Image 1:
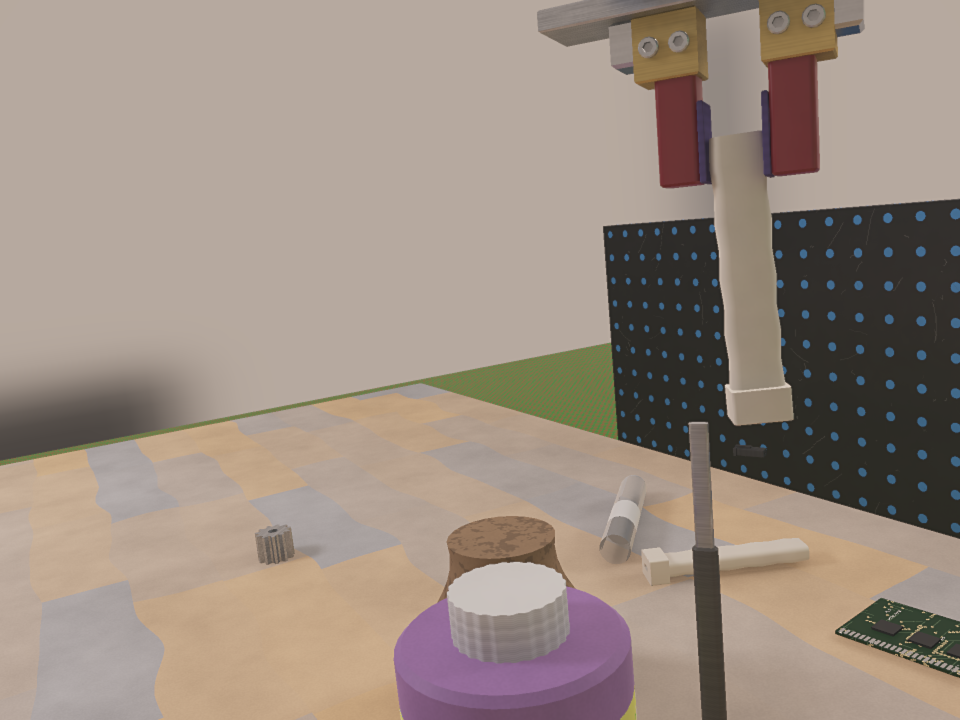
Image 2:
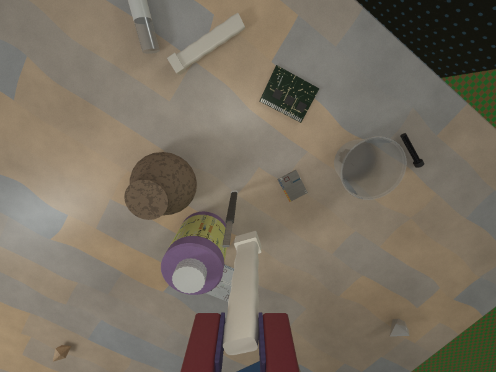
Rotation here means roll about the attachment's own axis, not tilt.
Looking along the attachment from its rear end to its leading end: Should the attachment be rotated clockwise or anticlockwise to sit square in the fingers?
Clockwise
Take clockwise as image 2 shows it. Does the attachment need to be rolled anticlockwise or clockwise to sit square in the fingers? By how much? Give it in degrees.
19 degrees clockwise
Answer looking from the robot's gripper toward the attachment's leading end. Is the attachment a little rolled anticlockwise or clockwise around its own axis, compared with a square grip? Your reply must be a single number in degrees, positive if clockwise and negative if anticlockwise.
-19
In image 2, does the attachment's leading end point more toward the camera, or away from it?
Away
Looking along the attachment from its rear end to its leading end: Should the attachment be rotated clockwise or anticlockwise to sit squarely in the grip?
Clockwise
